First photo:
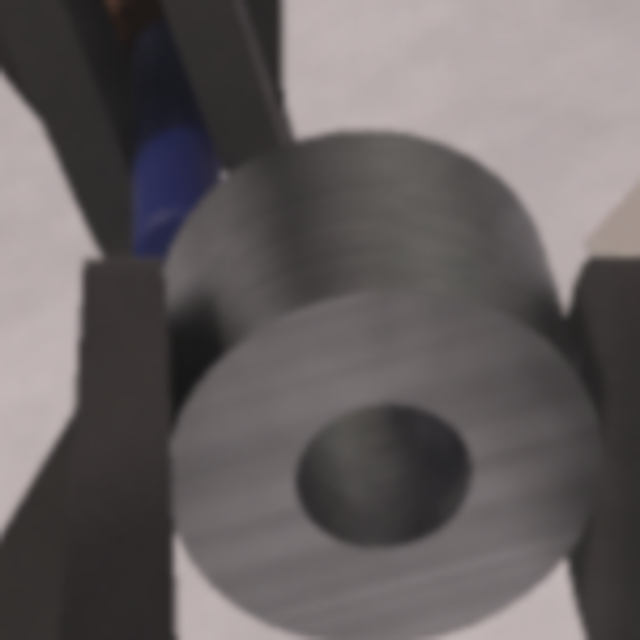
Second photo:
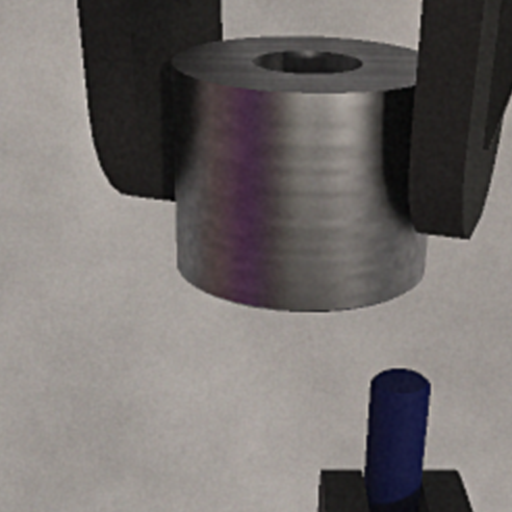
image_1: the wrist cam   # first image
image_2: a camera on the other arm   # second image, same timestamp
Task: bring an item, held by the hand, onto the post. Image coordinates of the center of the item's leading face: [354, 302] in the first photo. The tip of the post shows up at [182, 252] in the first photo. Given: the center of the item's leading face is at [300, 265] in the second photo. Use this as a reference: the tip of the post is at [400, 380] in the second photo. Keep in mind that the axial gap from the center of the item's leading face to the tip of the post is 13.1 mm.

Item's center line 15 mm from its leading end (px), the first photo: [376, 431]
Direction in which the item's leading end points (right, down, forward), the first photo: [-0.02, -0.56, 0.83]
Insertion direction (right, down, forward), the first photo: [-0.02, -0.51, 0.86]
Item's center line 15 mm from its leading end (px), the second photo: [305, 115]
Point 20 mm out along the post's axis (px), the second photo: [415, 203]
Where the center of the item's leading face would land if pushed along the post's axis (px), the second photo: [298, 376]
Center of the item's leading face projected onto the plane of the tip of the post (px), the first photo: [338, 216]
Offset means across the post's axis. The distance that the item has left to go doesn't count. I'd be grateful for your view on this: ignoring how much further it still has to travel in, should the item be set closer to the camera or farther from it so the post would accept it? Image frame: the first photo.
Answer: farther
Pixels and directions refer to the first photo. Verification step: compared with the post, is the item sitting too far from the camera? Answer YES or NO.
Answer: NO
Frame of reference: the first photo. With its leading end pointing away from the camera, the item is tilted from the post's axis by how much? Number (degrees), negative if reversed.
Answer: -4
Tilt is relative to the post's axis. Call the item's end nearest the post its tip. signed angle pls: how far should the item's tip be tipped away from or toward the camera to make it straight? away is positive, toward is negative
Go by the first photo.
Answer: +4°
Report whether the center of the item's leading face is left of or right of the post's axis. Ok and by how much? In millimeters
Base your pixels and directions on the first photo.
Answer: Right, 11 mm
